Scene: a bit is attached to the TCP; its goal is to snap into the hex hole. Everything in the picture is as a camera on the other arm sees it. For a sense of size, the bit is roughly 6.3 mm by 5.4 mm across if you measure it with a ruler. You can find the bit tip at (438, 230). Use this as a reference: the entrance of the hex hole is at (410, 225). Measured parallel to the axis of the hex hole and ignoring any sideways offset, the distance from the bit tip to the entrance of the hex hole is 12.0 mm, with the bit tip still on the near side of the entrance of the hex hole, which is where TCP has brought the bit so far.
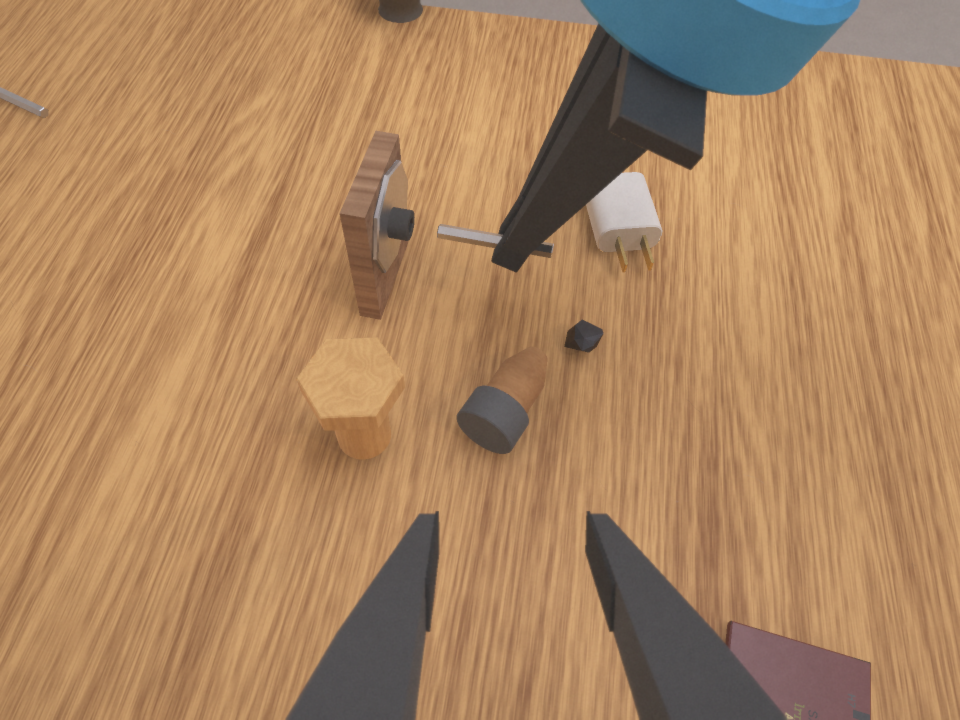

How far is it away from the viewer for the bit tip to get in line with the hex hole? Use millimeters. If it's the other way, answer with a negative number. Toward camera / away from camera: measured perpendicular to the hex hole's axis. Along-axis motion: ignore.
0.0
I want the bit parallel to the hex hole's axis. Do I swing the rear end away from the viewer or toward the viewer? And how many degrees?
0°
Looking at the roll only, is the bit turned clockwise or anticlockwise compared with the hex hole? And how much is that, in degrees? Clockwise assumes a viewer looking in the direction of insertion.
Can't tell exactly from this view: probably between 5° clockwise and 26° anticlockwise. A closer look or another angle would help.
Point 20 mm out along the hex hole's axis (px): (456, 234)
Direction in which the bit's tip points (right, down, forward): [-0.98, -0.19, 0.09]
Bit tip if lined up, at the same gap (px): (438, 230)
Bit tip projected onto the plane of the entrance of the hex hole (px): (410, 225)
